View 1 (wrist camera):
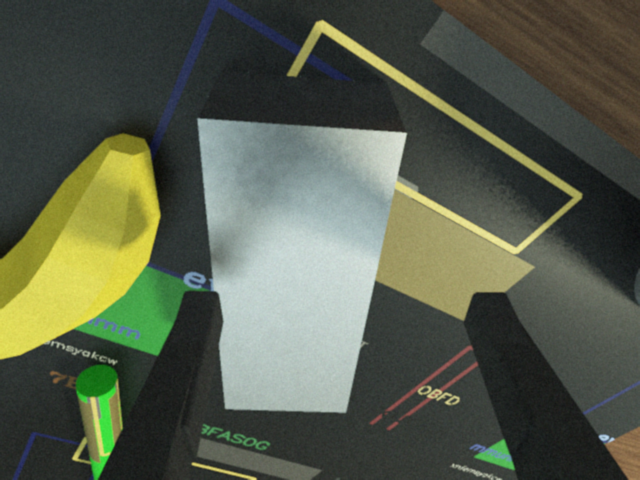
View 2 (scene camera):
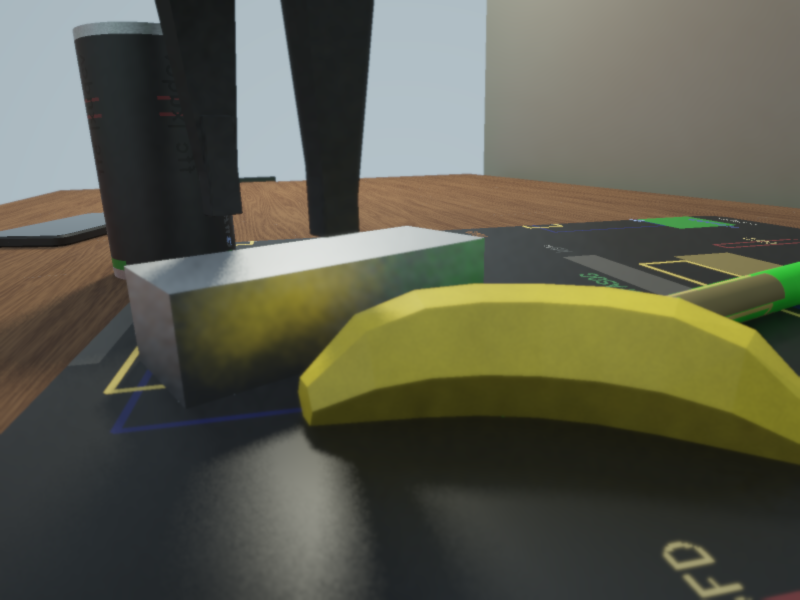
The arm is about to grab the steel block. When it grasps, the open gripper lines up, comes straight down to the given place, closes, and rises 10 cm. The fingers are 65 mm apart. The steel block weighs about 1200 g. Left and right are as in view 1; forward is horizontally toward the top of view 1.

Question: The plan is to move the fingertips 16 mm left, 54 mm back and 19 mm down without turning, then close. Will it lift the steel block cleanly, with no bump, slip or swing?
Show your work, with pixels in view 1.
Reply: Open fingertips: (206, 368) and (380, 368)
Their height above the table: 21 mm
Way in: clear.
The fingers overlap it by 10 mm from their tips.
Width at the pads: 45 mm
Once gripped, the pads press on it head-on.
Weight: about 1200 g
Center of mass: (294, 270), 45 mm horizontally from the middle of where it's gripped
That's more twist than the pads can resist.
Answer: No.

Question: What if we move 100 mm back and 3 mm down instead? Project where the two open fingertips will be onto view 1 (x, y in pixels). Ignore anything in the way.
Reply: (256, 470) and (415, 469)

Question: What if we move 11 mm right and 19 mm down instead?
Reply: (268, 260) and (485, 261)

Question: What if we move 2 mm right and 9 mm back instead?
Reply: (232, 330) and (466, 330)

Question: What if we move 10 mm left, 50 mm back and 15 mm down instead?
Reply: (219, 371) and (399, 371)
